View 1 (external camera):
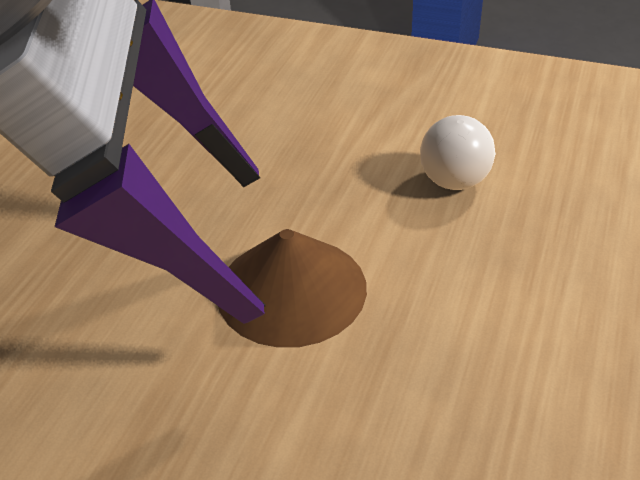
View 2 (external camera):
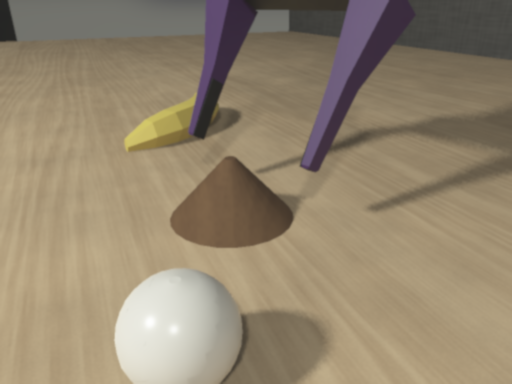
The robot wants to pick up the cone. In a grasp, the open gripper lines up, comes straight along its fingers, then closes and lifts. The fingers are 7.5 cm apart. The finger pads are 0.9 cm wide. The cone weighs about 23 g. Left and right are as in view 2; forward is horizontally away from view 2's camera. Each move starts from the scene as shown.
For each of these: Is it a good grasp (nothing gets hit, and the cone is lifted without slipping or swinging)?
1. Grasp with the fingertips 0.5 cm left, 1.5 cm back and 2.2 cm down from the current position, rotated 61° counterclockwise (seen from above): No
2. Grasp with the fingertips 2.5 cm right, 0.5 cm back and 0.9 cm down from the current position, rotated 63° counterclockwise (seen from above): No
